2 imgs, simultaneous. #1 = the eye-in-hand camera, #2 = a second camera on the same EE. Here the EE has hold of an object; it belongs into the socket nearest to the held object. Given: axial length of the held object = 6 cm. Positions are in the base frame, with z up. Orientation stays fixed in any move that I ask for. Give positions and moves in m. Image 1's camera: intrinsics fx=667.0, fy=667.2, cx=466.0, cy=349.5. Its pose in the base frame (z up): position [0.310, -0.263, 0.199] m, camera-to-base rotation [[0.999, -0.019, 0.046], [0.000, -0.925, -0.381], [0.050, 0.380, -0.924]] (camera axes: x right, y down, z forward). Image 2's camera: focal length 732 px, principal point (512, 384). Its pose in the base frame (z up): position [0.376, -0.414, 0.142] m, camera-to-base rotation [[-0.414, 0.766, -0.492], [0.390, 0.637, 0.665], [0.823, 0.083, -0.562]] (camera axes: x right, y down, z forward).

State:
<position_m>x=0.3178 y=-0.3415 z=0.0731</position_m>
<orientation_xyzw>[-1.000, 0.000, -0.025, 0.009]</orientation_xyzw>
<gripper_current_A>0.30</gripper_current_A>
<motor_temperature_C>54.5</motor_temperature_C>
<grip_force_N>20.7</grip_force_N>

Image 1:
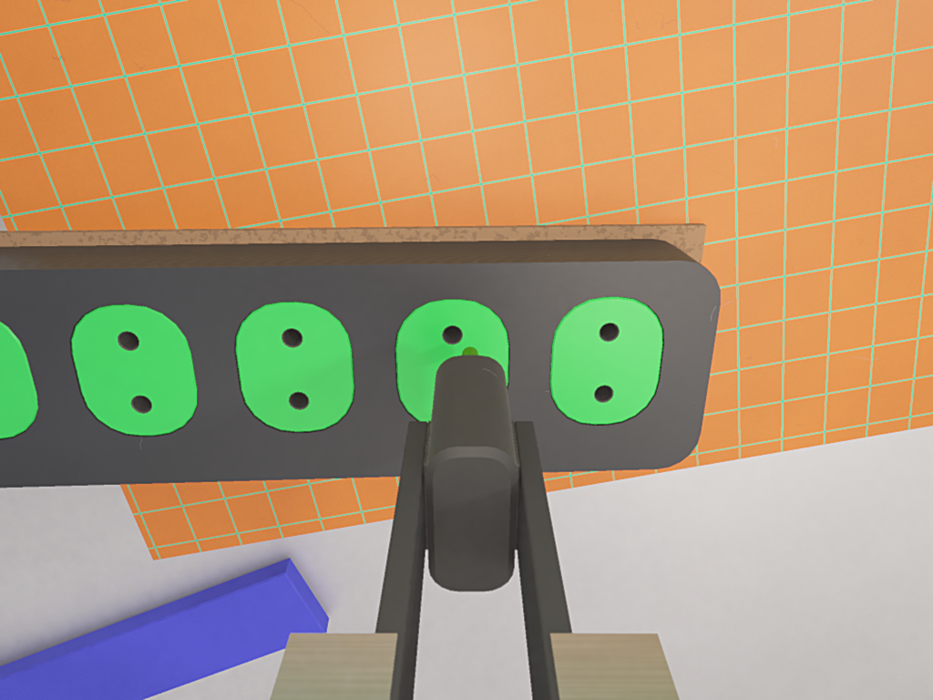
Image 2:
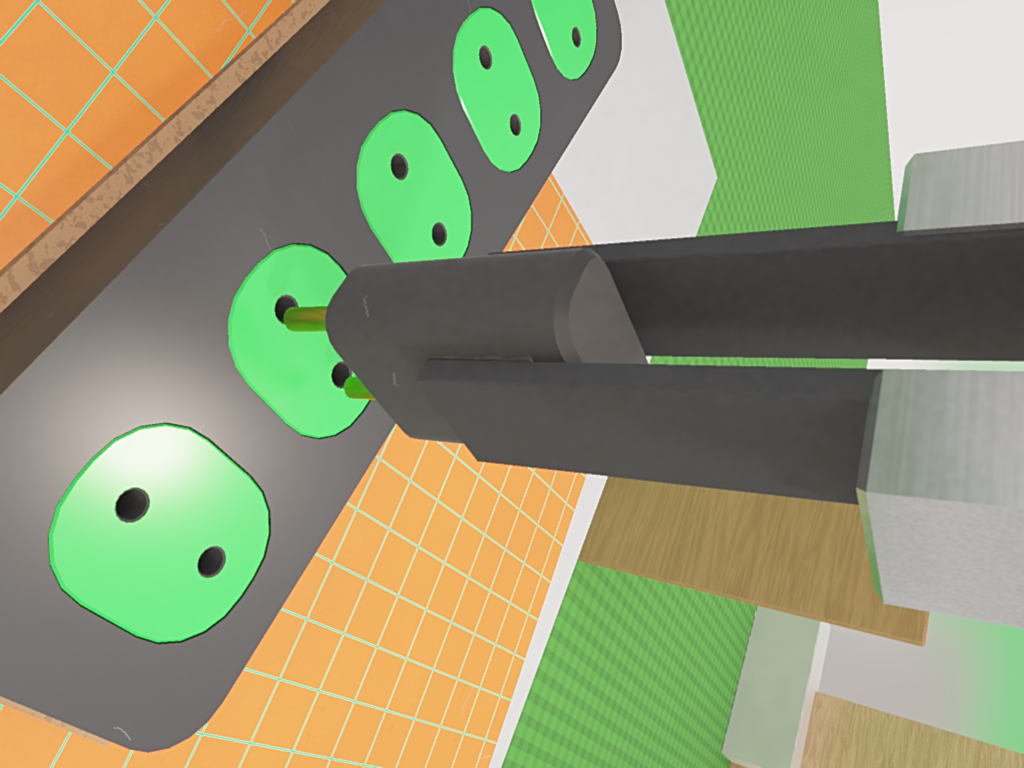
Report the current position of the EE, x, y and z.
x=0.3178 y=-0.3415 z=0.0731
